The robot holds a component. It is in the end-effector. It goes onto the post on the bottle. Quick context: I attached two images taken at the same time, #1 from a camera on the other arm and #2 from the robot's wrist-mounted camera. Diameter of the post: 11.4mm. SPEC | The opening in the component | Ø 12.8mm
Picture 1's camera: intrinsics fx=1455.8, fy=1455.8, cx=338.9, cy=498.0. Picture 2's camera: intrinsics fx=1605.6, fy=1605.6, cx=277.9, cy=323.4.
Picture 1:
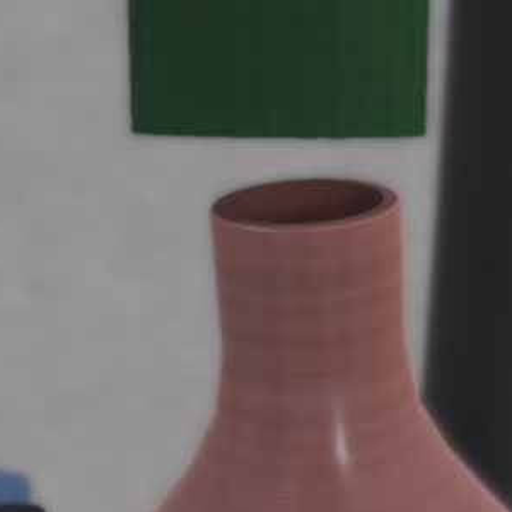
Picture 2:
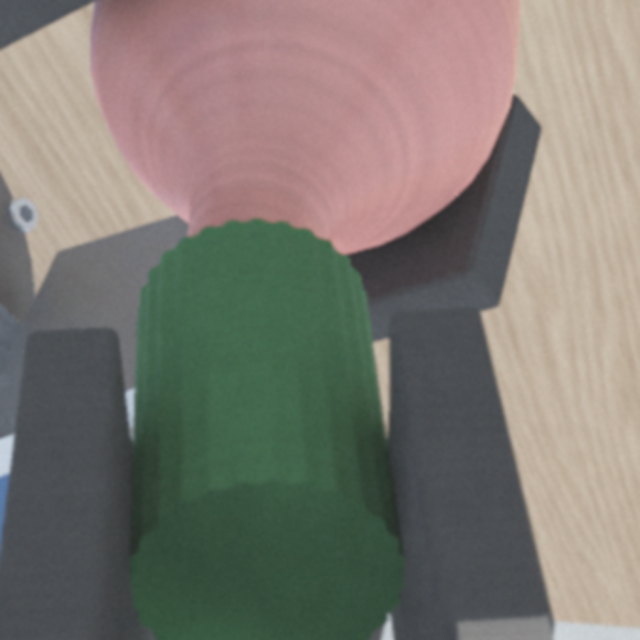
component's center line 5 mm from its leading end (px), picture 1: [279, 47]
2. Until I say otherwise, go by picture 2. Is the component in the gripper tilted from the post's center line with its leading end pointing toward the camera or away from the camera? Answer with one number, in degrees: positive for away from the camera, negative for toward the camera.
6
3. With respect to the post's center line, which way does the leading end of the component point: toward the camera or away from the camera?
away
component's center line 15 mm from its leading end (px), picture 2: [259, 444]
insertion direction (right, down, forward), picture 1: [0.05, 0.89, 0.45]
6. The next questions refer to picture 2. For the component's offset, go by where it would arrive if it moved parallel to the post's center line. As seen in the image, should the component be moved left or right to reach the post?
Left
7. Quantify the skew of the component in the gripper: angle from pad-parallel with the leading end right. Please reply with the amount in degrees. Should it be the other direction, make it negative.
0
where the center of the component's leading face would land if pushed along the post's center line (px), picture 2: [259, 285]
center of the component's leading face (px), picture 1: [279, 134]
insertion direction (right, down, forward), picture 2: [0.14, -0.66, 0.74]
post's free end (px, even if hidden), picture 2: [238, 312]
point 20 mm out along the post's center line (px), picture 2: [192, 497]
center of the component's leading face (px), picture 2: [252, 313]
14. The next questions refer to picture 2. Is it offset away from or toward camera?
Toward
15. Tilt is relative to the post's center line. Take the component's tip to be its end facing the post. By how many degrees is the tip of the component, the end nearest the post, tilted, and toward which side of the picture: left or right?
10° to the left
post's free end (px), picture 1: [304, 201]
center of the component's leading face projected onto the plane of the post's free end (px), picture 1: [282, 188]
